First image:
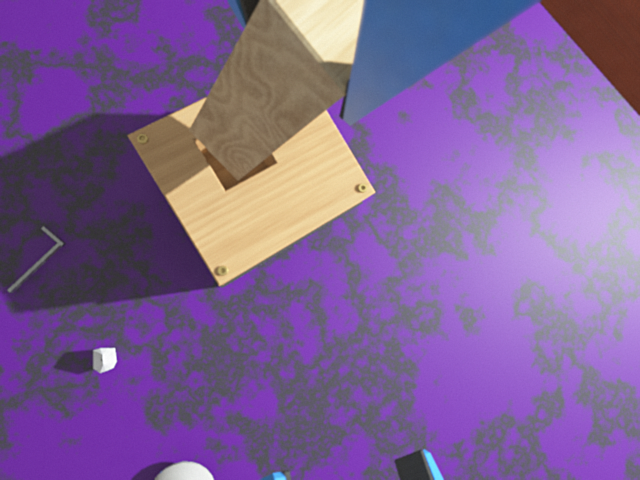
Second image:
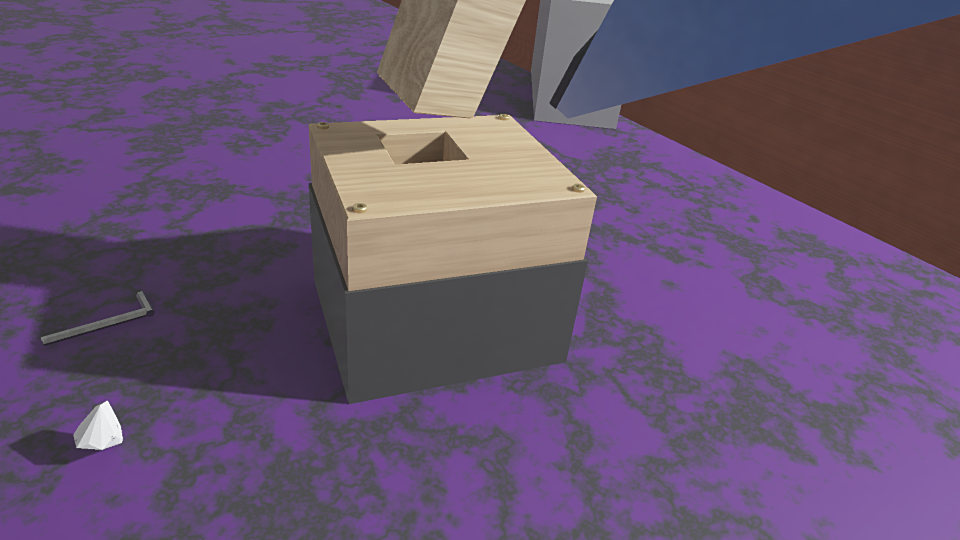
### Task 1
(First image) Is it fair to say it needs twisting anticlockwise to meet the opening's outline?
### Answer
No

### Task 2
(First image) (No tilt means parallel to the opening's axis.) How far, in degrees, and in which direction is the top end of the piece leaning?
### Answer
18.4° to the right
